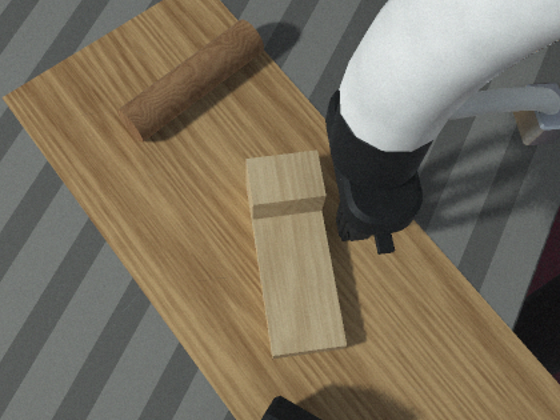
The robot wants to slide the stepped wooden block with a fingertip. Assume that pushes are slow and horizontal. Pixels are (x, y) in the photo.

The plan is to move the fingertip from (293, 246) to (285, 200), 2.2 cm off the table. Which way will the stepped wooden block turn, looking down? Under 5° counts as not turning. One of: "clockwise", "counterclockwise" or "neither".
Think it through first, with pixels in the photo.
In the photo, it goes mostly up.
The center of mass is at (290, 231).
The push's line passes through the center of mass.
Pushing up, through the center of mass, slides it with almost no turn.
Answer: neither
